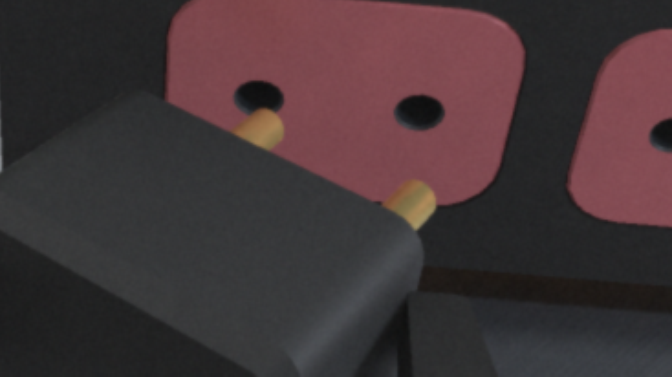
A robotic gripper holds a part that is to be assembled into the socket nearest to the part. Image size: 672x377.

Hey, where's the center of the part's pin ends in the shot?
(342, 159)
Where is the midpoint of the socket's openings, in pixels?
(339, 105)
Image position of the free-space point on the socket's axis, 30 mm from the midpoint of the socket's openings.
(335, 319)
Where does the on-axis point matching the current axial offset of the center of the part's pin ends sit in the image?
(337, 186)
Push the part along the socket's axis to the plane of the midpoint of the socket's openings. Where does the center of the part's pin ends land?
(343, 79)
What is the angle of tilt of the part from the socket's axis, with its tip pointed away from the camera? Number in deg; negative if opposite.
18
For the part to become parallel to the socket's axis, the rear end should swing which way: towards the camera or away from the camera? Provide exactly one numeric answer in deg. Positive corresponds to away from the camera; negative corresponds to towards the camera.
18
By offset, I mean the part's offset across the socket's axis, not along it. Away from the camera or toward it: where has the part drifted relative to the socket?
Toward it
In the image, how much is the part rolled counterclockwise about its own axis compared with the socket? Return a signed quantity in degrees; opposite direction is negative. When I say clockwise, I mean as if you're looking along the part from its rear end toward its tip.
0
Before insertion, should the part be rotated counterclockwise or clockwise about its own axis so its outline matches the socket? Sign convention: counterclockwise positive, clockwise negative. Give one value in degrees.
0
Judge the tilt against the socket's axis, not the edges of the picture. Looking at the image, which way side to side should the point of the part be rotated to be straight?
Left
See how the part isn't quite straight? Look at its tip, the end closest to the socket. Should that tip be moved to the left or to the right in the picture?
Left
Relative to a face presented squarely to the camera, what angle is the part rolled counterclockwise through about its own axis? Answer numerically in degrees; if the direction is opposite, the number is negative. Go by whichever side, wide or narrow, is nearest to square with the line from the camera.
30
